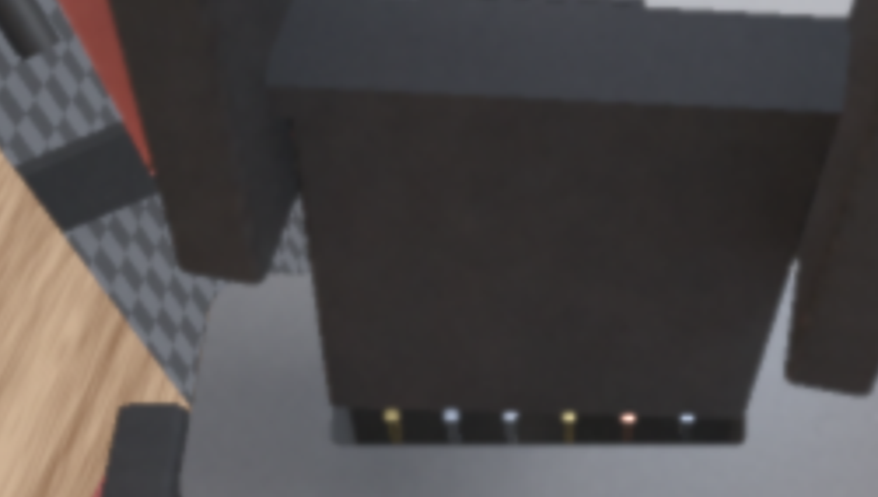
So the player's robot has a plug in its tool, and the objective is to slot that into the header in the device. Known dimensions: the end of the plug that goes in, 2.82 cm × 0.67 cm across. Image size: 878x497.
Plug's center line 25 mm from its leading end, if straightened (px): (527, 83)
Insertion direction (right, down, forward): [0.00, 0.49, 0.87]
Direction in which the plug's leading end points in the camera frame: [-0.08, 0.49, 0.87]
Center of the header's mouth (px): (539, 402)

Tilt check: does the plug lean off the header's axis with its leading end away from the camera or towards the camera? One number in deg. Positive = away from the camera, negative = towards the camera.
0

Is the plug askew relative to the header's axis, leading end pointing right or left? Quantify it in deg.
Left, 4°
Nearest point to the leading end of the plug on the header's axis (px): (538, 380)

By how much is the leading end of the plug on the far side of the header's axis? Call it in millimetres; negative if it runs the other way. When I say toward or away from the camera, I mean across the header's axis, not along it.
0.4
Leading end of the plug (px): (539, 376)
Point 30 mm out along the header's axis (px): (524, 49)

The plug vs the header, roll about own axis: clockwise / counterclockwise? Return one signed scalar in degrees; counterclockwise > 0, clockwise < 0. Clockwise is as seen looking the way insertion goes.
1

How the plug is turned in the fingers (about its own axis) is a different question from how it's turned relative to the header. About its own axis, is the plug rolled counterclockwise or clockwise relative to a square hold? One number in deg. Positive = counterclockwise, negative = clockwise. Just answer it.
11
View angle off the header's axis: 36°
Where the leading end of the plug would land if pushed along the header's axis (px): (540, 398)
